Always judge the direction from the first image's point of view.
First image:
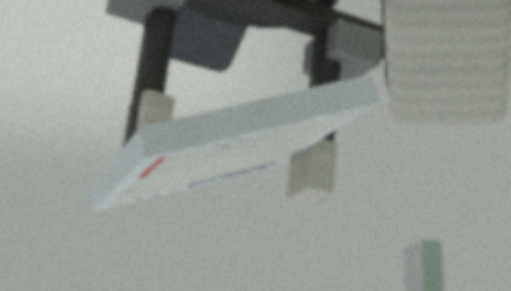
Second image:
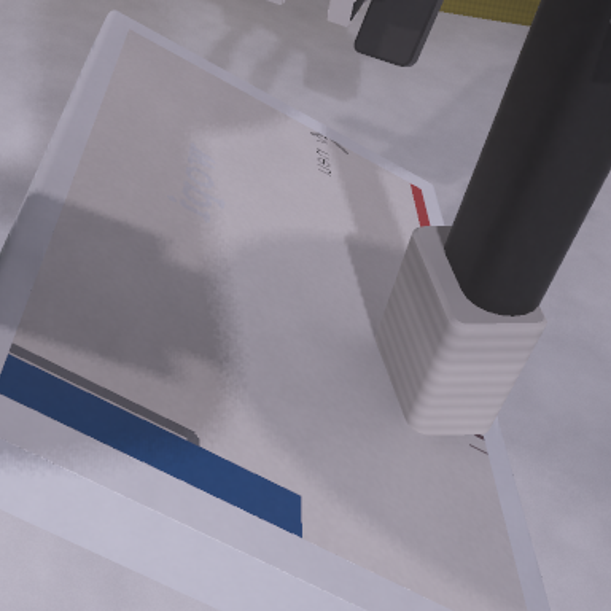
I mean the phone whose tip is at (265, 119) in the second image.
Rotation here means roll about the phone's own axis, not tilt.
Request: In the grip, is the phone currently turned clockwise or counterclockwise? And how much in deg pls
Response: counterclockwise, 26°
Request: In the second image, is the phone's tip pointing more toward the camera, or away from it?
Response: away
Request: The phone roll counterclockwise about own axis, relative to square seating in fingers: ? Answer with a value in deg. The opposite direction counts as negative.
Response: 26
